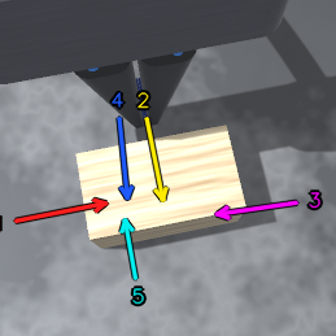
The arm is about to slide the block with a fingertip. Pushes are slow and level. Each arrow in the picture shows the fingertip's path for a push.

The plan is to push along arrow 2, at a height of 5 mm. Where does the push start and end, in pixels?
From (146, 118) to (162, 199)

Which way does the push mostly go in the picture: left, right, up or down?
down

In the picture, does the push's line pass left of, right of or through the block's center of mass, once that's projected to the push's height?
Through it

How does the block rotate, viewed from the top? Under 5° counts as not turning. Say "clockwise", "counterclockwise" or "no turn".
no turn
